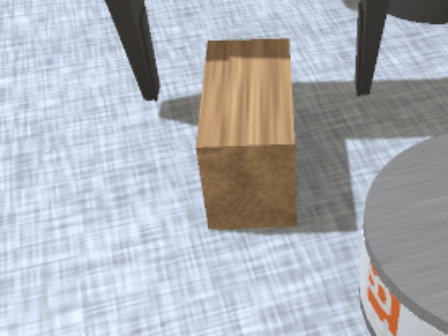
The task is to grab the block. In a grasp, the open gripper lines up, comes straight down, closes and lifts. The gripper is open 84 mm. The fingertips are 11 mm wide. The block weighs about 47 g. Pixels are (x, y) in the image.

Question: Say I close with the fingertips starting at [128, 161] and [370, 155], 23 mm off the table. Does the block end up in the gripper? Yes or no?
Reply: Yes
